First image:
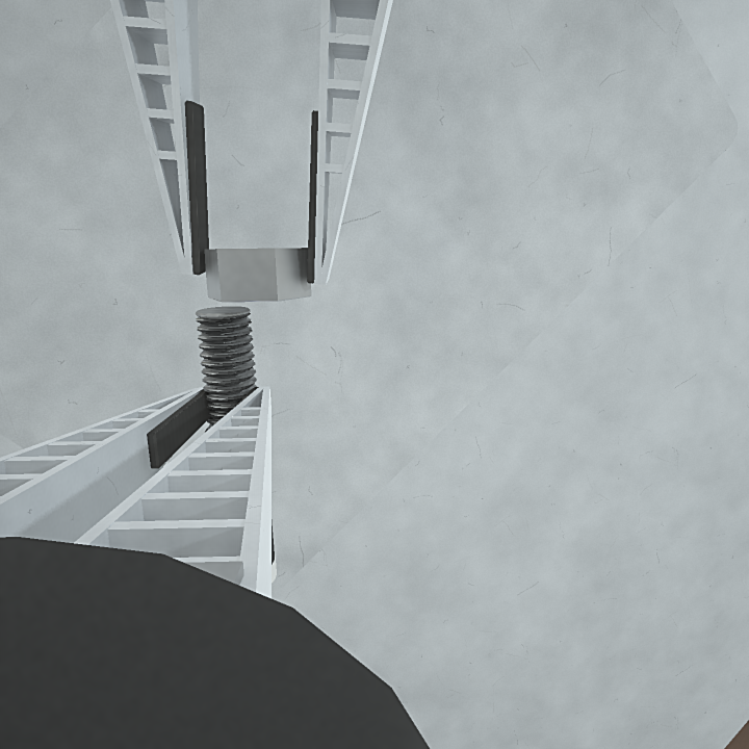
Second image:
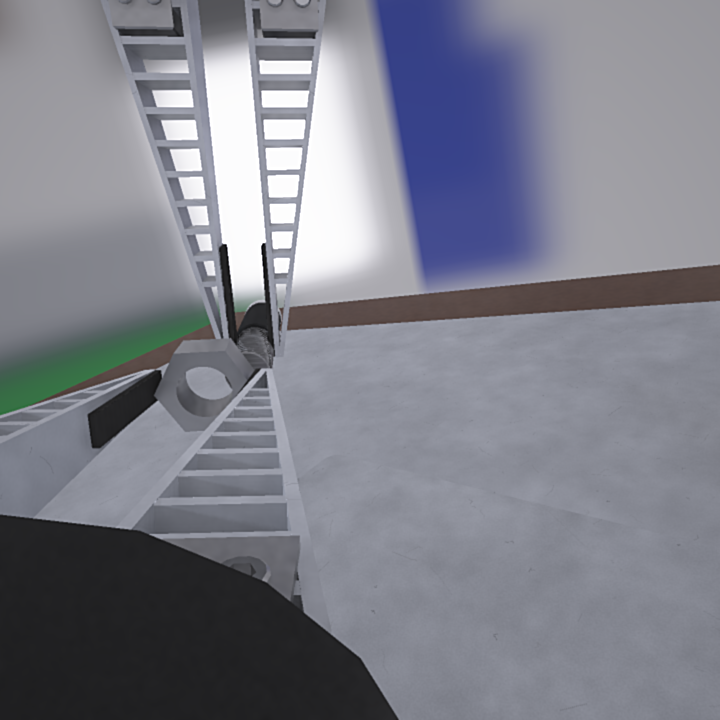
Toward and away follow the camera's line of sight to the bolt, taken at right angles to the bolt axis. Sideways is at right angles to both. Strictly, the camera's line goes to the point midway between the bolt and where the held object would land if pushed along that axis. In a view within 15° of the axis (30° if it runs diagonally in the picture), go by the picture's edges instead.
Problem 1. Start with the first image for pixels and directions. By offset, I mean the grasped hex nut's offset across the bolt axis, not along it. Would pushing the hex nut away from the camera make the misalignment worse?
No
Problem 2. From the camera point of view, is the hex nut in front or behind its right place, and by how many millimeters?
In front, 3.7 mm
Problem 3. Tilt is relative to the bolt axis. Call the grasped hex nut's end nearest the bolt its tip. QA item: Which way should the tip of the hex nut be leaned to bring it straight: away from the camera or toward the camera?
The tip should be leaned 2° away from the camera.
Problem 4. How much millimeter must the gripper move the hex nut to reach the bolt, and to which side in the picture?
10.6 mm to the left
